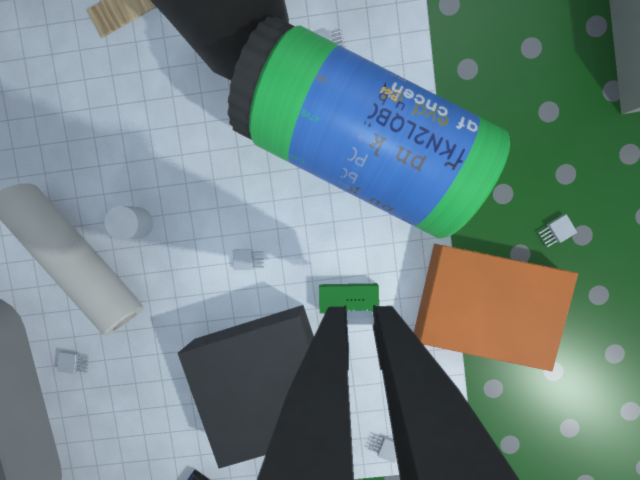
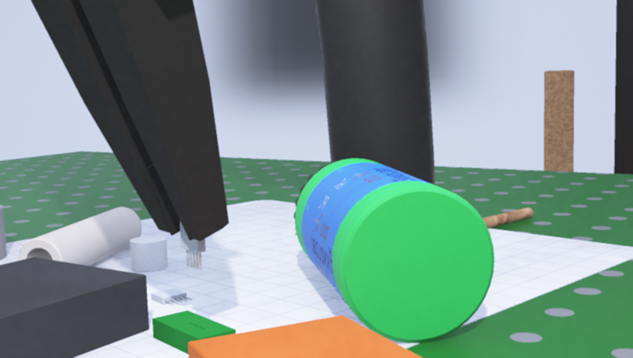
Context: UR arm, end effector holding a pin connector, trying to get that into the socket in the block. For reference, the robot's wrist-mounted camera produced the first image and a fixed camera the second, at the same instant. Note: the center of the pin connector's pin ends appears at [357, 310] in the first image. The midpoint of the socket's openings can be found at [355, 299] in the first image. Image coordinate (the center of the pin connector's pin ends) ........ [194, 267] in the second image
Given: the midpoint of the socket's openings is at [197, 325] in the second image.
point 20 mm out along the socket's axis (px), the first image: [357, 308]
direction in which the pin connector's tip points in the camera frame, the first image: [0.03, -0.07, 1.00]
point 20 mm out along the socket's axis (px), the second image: [194, 279]
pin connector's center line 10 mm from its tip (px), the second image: [192, 244]
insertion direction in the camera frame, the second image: [0.03, 0.99, 0.13]
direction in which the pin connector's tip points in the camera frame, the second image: [0.03, 0.99, 0.13]
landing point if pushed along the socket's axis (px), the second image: [197, 325]
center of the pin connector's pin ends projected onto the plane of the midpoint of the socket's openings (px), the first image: [355, 299]
